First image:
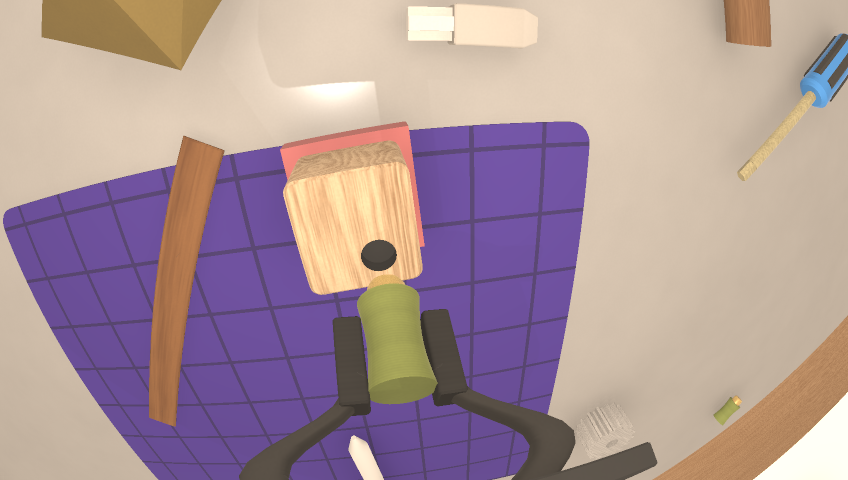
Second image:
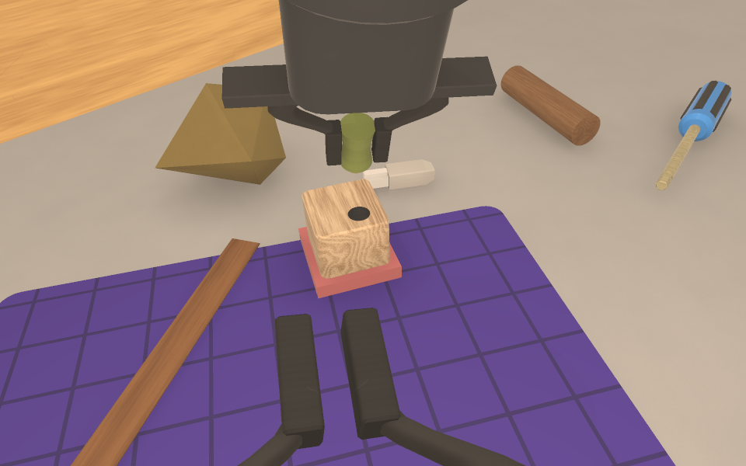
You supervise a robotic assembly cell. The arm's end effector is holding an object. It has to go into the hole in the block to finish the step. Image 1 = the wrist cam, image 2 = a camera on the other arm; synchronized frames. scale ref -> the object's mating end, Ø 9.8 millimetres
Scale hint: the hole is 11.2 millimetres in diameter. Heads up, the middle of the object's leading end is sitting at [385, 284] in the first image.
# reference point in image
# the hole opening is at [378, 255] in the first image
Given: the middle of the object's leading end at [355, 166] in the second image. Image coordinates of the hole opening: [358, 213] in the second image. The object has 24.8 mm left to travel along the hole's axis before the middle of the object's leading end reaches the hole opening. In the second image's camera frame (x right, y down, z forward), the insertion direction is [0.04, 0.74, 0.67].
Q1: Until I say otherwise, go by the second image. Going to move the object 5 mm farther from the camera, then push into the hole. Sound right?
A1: No. That move goes the wrong way. Swing the object's rear end 4.3° left and 20.3° farther from the camera, pivoting on its tip. Shift the object 5 mm closer to the camera. Then guide it straight in.
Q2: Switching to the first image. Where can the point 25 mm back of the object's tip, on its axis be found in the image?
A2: [400, 375]
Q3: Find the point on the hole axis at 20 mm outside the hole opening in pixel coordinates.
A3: [383, 291]
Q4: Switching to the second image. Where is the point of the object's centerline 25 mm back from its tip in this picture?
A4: [357, 132]
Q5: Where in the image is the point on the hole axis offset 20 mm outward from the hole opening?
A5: [356, 181]
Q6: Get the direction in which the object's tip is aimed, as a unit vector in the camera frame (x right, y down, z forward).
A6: [-0.06, 0.47, 0.88]
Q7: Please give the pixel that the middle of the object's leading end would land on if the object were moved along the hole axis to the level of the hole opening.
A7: [358, 206]
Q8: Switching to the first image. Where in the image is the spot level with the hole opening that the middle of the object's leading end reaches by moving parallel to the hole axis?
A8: [379, 240]
